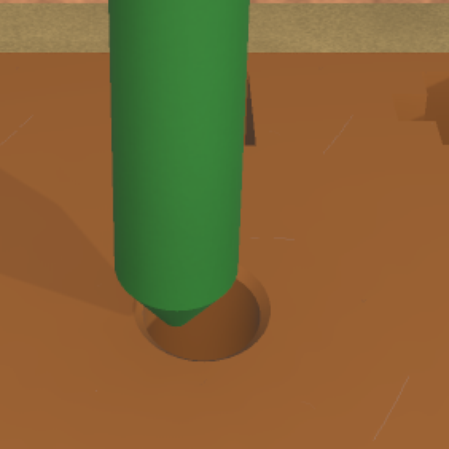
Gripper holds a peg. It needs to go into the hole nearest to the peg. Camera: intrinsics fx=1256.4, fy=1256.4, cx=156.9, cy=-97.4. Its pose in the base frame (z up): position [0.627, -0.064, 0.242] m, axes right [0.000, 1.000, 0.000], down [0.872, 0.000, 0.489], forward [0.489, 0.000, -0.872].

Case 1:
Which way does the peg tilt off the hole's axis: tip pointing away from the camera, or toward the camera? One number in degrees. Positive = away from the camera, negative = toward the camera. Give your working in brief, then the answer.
If it were straight, the peg would be seen about 43° from end-on
It's seen about 43° from end-on
Its back end leans 43 - 43 = 0°
Answer: 0
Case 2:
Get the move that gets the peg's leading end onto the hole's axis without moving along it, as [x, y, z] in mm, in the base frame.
[0.0, 3.8, -5.3]
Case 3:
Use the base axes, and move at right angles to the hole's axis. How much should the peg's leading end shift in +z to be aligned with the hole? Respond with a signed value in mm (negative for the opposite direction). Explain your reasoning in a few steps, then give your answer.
Move right ≈ 3.6 mm, along [0.00, 1.00, 0.04]
Move away from the camera ≈ 5.4 mm, along [0.00, 0.04, -1.00]
z: 3.6 × 0.04 + 5.4 × -1.0 = -5.3 mm
Answer: -5.3
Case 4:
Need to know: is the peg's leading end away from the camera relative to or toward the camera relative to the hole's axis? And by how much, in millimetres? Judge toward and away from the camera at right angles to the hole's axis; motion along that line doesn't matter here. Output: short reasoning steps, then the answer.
Tip at (175, 315), hole at (201, 306)
Gap along the axis ≈ 3.8 mm
Pushed straight in, it lands at (175, 335)
Its miss has a component of 30.0 px toward the camera
Scale that way ≈ 5.56 px/mm
Offset = 30.0 / 5.56 = 5.4 mm
Answer: toward, 5.4 mm
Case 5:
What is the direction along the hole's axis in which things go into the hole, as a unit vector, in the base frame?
[1.00, 0.00, 0.00]
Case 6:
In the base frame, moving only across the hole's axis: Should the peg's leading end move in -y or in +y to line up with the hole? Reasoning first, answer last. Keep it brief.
Move right ≈ 3.6 mm, along [0.00, 1.00, 0.04]
Move away from the camera ≈ 5.4 mm, along [0.00, 0.04, -1.00]
y: 3.6 × 1.0 + 5.4 × 0.04 = 3.8 mm
Answer: +y
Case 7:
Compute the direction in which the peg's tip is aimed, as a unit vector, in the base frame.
[1.00, 0.00, 0.00]
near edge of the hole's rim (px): (201, 353)
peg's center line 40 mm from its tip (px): (178, 81)
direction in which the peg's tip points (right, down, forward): [0.00, 0.87, 0.49]
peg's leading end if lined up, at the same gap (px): (202, 286)
